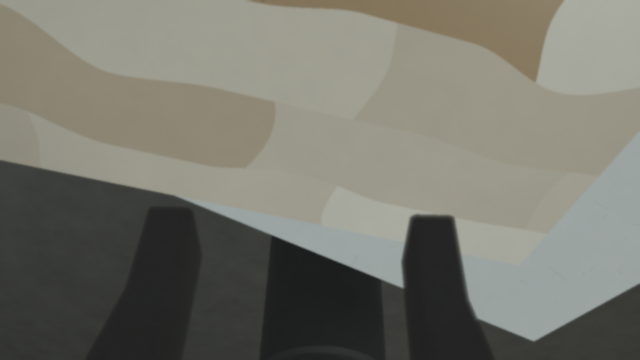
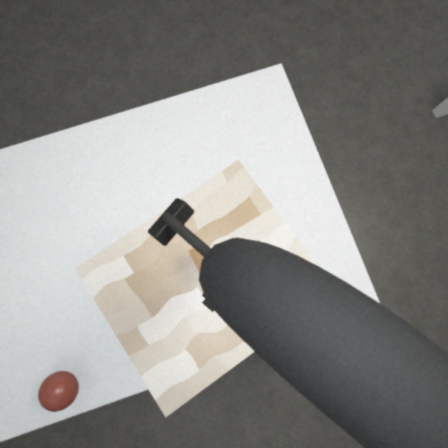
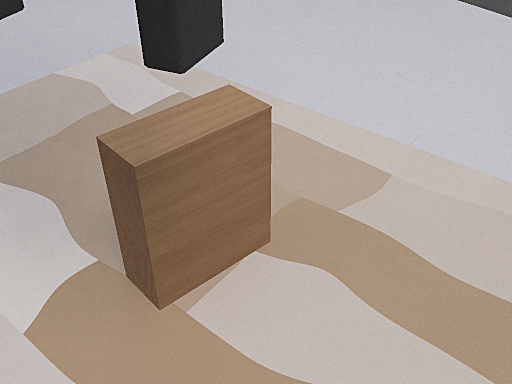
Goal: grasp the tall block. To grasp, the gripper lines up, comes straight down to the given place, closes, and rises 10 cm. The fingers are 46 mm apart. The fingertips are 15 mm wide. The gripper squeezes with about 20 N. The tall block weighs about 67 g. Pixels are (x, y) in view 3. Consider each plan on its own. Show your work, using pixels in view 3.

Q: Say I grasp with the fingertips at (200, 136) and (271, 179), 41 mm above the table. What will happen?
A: Way in: clear.
The fingers overlap it by 29 mm from their tips.
Width at the pads: 26 mm
Once gripped, the pads press on it head-on.
Weight: about 67 g
Center of mass: (194, 196), 27 mm horizontally from the middle of where it's gripped
The pads can hold that.
Answer: It's held firmly, and lifts cleanly.

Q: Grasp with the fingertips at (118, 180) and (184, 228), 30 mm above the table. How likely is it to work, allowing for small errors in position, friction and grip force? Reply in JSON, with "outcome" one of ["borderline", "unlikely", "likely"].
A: Way in: a finger hits the tall block at (202, 137).
Answer: {"outcome": "unlikely"}
